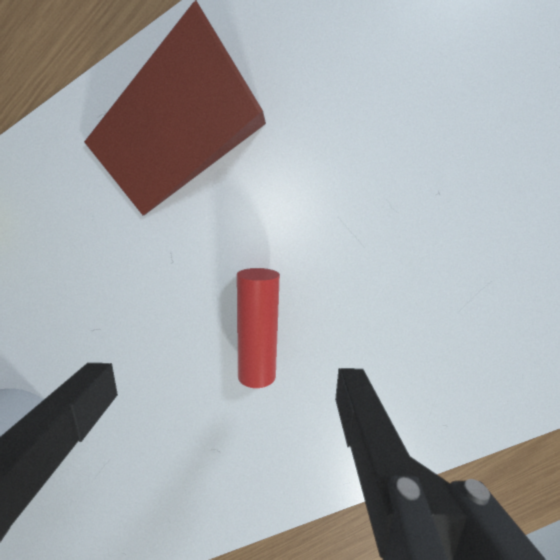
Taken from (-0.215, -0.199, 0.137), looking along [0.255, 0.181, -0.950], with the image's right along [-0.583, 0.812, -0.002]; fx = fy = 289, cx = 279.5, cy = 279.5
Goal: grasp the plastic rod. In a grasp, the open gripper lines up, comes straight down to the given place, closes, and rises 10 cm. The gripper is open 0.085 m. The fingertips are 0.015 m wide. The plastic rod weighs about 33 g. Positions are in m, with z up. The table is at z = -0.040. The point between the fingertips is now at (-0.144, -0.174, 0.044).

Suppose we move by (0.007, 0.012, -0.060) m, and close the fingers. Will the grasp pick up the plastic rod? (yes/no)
no
